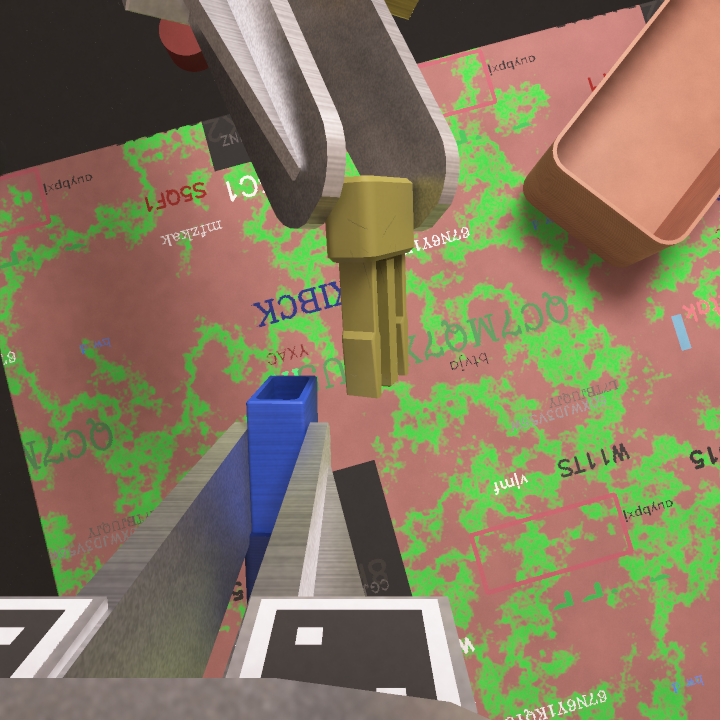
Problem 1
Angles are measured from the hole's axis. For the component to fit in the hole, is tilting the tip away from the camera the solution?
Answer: No
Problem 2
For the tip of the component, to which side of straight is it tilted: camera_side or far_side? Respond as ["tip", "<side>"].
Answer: ["tip", "far_side"]
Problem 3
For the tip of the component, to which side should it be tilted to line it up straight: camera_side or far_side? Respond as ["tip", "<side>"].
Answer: ["tip", "camera_side"]
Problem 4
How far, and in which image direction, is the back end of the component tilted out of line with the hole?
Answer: 3° to the left
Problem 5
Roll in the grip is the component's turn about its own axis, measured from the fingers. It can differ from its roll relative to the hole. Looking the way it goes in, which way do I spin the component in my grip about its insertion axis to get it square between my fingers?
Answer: Clockwise
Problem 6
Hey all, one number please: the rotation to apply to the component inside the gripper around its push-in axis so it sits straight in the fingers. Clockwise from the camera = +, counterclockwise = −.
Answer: 29°
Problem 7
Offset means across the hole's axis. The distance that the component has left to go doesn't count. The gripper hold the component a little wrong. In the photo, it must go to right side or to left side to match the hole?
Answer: Left side
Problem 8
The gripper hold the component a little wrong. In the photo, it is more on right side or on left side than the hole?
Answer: Right side
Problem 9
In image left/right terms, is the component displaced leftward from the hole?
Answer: No
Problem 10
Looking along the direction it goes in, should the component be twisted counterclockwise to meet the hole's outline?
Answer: Yes.
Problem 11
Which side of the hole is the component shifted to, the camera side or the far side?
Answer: The camera side, 2.0 mm.
